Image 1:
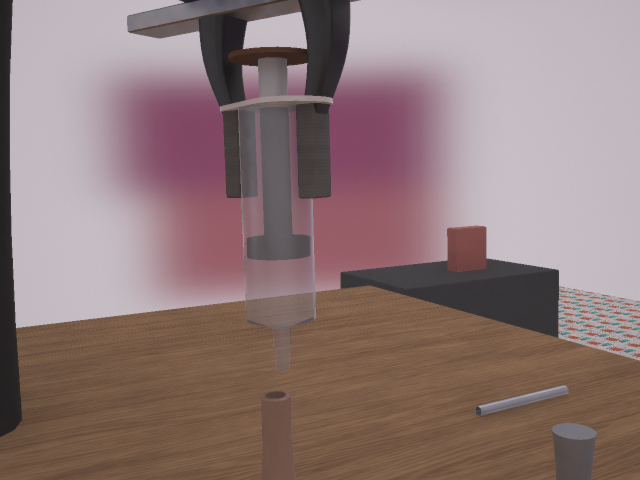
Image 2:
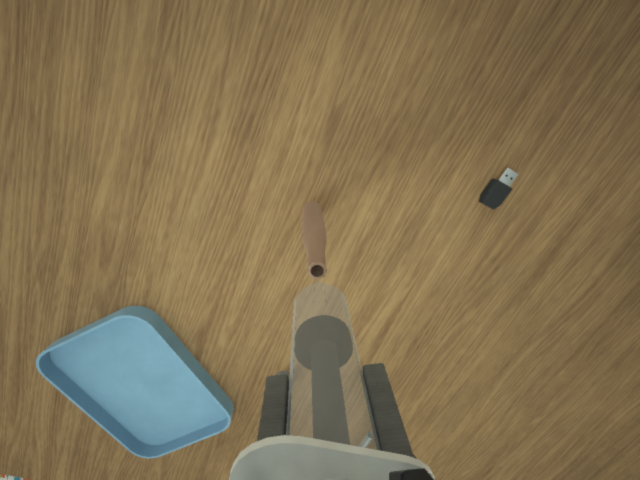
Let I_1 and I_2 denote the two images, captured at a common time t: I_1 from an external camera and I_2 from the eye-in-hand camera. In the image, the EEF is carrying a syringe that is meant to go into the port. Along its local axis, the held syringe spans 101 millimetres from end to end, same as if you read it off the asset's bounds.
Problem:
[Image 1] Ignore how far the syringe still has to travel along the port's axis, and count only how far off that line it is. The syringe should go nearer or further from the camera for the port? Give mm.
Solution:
Nearer, 3.2 mm.
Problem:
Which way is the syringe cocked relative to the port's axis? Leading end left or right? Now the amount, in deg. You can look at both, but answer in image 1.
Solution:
0°
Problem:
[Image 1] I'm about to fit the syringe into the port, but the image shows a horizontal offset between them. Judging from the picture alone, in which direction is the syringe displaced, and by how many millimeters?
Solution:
Right, 2.6 mm.
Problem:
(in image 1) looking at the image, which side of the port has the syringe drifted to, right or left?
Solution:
right
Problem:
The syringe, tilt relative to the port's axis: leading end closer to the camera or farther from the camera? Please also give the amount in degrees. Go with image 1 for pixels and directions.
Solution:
0°
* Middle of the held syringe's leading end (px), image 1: (282, 369)
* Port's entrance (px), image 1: (275, 395)
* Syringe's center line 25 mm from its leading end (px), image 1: (280, 295)
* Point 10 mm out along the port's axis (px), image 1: (274, 365)
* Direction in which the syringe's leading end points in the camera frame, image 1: [0.03, 0.99, 0.11]
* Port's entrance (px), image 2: (317, 271)
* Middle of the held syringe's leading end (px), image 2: (318, 285)
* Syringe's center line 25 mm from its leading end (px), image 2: (321, 316)
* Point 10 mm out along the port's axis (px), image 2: (318, 280)
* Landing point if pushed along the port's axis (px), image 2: (317, 278)
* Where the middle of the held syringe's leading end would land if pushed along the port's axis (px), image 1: (283, 391)
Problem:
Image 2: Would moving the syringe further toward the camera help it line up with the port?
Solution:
Yes
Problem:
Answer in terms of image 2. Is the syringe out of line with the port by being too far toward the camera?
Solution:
No
